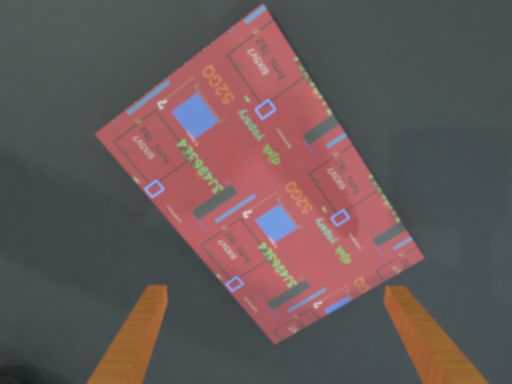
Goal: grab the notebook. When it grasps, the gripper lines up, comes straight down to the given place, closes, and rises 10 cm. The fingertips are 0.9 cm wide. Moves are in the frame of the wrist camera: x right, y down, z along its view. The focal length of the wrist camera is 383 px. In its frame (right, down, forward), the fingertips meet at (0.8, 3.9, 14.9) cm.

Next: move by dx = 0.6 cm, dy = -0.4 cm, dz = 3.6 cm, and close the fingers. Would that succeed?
No.

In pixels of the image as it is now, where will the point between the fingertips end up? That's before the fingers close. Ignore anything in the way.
(284, 265)

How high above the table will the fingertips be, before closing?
0.8 cm
